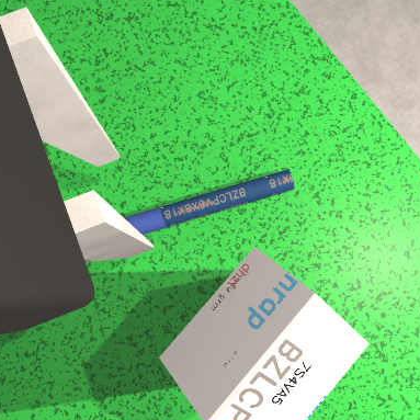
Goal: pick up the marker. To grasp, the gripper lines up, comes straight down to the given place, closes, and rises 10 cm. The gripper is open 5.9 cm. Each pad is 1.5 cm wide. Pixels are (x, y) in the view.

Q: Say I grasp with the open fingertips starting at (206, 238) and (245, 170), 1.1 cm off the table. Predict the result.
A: It slips out of the fingers as they lift.
